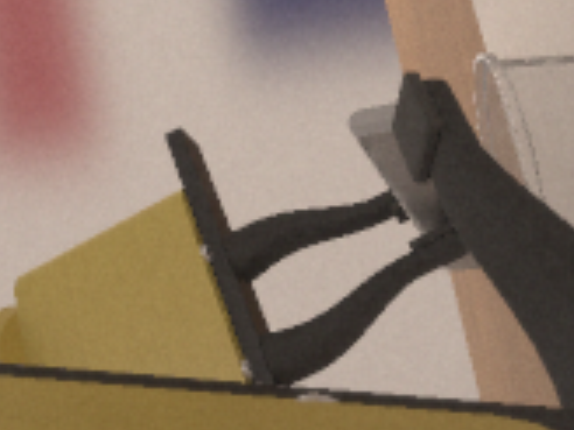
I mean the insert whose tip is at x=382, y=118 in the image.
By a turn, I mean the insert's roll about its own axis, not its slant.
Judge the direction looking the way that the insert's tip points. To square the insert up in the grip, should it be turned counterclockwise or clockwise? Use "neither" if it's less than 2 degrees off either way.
clockwise

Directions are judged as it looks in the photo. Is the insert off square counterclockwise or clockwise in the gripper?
clockwise
